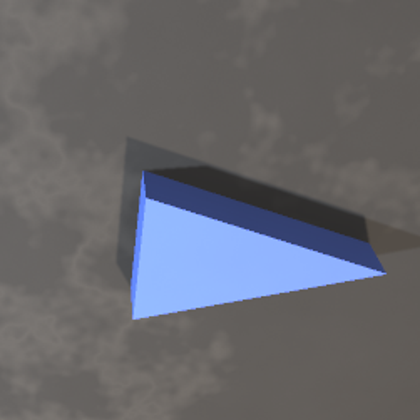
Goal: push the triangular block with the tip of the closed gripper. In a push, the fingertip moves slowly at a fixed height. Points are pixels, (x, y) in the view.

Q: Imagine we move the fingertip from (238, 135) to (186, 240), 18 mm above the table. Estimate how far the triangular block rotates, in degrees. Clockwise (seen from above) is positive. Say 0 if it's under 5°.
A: -21

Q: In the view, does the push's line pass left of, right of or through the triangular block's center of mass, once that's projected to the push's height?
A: Left of it

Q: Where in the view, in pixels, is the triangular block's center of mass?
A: (218, 250)
